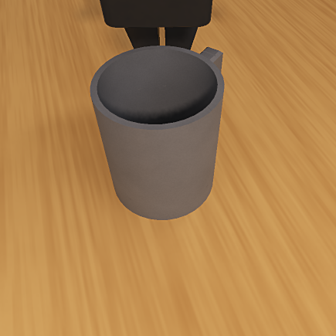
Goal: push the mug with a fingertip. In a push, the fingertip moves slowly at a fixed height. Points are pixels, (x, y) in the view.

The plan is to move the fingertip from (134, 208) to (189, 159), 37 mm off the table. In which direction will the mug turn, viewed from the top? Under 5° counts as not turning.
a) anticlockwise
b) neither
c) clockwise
a
